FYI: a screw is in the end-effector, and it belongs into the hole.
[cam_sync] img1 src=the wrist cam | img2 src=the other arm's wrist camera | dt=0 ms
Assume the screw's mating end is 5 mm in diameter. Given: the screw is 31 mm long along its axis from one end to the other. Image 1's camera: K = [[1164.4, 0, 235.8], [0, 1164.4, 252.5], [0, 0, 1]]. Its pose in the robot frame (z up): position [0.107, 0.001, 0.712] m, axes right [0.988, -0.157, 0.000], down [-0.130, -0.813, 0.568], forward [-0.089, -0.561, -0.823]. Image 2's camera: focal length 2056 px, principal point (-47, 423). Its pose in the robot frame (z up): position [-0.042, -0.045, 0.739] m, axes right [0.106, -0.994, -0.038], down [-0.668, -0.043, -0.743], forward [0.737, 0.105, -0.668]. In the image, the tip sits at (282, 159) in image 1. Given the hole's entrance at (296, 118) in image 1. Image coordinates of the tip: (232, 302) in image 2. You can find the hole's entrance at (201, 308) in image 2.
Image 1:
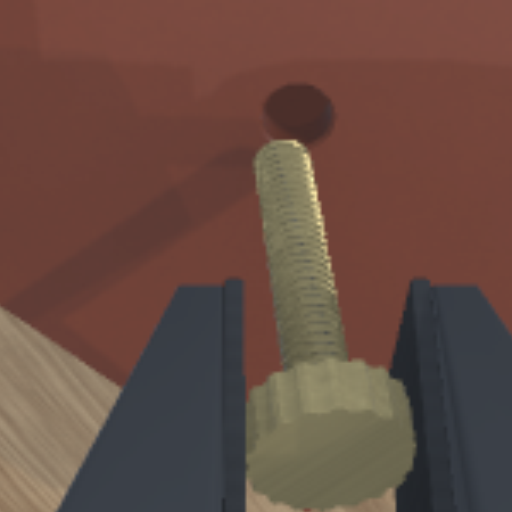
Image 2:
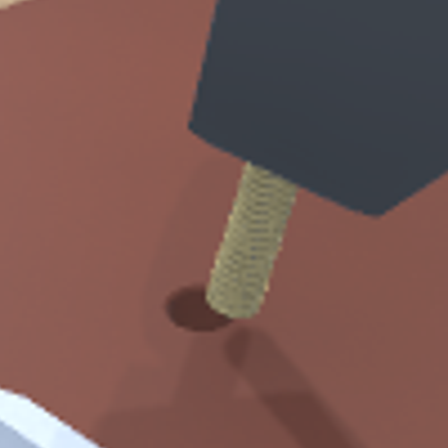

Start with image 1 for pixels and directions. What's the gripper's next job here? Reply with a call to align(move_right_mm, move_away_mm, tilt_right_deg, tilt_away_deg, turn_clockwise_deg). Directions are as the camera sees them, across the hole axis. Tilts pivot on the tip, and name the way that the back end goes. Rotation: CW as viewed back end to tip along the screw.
align(1.5, -2.8, -4, -11, 0)
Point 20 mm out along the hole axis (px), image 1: (308, 248)
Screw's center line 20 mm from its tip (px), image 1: (310, 334)
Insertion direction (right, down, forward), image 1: [0.00, -0.57, 0.82]
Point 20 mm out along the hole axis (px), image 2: (211, 121)
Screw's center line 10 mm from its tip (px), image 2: (261, 210)
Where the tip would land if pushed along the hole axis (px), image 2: (231, 321)
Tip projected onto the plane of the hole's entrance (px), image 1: (281, 147)
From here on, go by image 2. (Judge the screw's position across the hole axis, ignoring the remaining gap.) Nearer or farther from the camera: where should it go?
farther
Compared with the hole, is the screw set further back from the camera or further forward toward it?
Further forward
